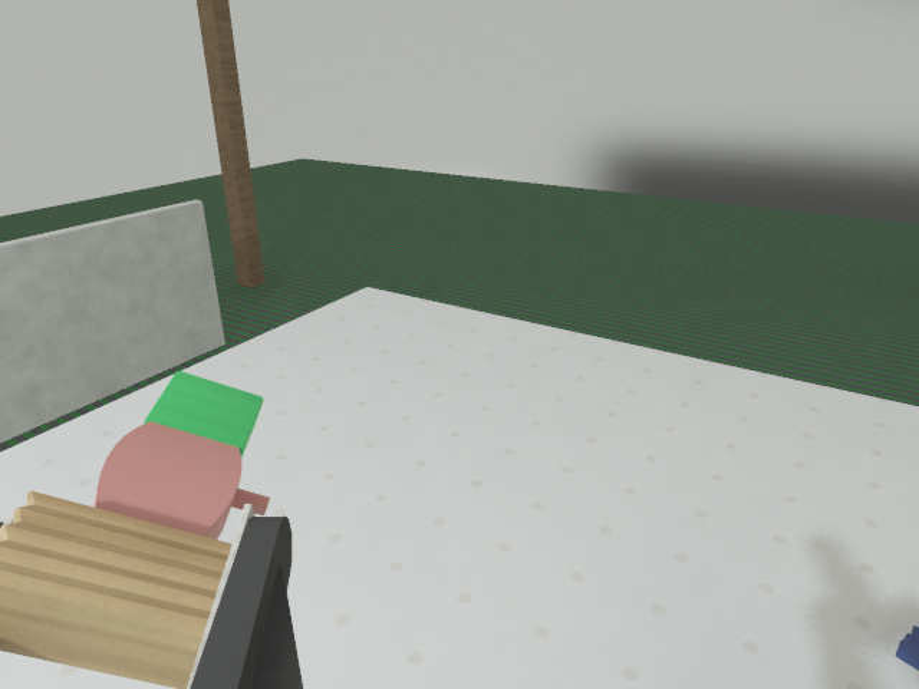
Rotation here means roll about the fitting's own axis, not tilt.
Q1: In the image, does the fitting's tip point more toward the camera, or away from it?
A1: Away
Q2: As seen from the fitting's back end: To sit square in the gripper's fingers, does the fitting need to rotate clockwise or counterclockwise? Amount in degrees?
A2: 23° counterclockwise
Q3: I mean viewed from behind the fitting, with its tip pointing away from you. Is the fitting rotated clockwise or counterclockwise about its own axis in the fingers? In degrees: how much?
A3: 23° clockwise
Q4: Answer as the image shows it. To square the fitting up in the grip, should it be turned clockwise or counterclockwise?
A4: Counterclockwise
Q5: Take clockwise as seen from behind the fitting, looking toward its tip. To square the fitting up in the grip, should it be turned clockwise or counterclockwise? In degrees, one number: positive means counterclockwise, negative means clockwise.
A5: 23
